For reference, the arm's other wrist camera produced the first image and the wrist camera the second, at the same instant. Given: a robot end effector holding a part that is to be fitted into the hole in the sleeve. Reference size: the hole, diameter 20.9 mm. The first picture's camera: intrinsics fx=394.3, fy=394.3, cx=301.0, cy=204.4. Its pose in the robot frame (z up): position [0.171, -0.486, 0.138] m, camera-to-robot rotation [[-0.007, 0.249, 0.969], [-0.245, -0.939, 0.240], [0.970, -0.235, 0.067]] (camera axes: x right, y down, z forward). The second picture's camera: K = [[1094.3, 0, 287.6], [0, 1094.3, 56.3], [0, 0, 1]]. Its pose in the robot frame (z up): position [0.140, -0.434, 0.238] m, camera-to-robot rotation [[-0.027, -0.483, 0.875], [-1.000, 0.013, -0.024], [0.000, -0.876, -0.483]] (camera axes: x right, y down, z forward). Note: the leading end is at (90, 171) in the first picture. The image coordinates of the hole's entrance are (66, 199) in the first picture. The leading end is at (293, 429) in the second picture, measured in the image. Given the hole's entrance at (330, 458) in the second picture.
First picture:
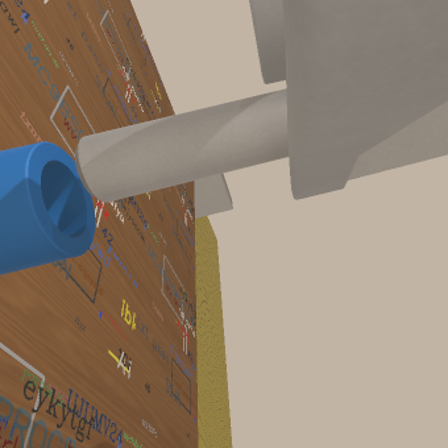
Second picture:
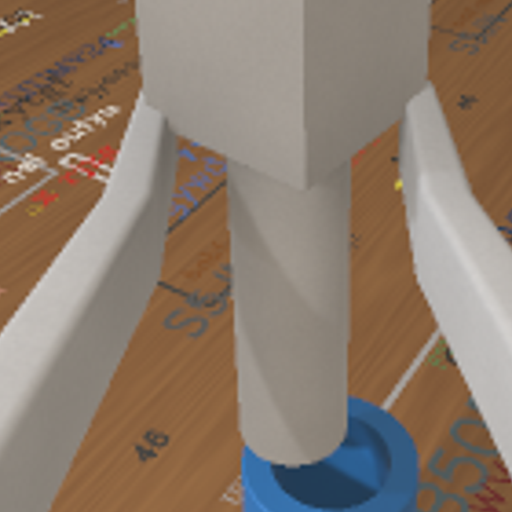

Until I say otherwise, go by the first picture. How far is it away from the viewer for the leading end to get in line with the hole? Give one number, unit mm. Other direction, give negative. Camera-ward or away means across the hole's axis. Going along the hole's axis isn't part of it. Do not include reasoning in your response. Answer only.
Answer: -3.0

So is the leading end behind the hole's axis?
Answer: yes

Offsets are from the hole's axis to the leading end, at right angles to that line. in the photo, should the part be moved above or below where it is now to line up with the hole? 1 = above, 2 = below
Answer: 2

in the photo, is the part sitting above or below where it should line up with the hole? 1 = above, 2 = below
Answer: 1
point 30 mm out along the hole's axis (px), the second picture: (334, 327)
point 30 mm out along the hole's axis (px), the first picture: (179, 172)
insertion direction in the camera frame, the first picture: [-0.97, 0.24, -0.07]
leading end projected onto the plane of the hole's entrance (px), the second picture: (293, 457)
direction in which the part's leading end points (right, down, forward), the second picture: [0.02, 0.88, 0.48]
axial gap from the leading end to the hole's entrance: 6.7 mm
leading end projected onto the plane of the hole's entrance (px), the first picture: (64, 177)
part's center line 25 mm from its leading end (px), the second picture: (291, 317)
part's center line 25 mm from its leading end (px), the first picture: (182, 148)

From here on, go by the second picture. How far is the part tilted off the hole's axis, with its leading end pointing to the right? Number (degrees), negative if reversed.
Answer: 1

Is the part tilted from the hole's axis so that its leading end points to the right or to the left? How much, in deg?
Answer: 1° right
